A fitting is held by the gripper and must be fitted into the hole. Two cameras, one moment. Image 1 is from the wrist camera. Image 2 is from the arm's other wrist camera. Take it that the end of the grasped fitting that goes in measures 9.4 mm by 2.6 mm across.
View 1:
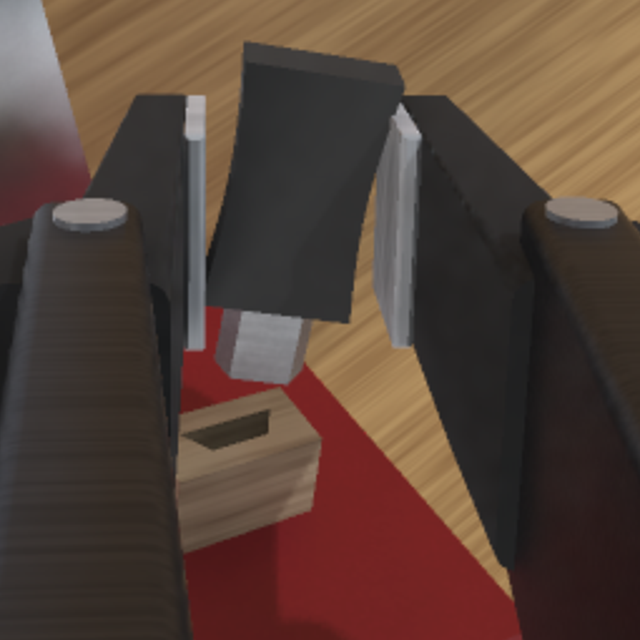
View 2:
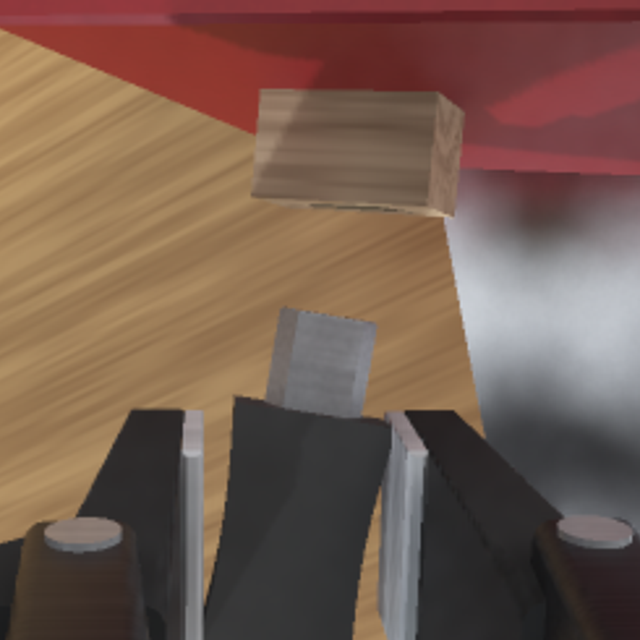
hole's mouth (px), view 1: (233,431)
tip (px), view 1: (258,374)
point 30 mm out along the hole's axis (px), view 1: (260,192)
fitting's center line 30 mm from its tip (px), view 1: (313,112)
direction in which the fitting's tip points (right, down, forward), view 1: [-0.19, 0.93, 0.33]
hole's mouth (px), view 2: (353,207)
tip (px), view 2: (330,315)
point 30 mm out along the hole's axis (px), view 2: (325,515)
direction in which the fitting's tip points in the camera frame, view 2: [0.17, -0.98, -0.08]
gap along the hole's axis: 10.5 mm
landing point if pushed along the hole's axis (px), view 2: (341,202)
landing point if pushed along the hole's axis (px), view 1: (248,454)
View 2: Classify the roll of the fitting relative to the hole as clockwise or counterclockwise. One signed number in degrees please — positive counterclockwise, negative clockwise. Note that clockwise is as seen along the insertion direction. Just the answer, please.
-27
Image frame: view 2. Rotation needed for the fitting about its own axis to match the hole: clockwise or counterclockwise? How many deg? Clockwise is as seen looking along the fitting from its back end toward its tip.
counterclockwise, 27°
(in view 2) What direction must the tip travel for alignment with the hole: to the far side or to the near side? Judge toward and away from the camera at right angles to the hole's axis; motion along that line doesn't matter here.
far side
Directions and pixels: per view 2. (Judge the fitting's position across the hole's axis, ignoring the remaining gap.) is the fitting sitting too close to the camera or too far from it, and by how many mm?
too close to the camera, 3.7 mm
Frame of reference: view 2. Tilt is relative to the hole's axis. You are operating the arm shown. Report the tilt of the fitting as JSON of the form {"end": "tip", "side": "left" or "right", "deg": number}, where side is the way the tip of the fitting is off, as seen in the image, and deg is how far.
{"end": "tip", "side": "right", "deg": 5}
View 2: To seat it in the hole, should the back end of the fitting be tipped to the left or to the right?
right
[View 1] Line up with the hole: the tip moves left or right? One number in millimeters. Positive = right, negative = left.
-2.0
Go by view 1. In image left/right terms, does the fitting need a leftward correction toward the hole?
Yes
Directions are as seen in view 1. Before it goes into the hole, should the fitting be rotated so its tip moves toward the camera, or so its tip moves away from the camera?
It should be rotated so its tip moves away from the camera.
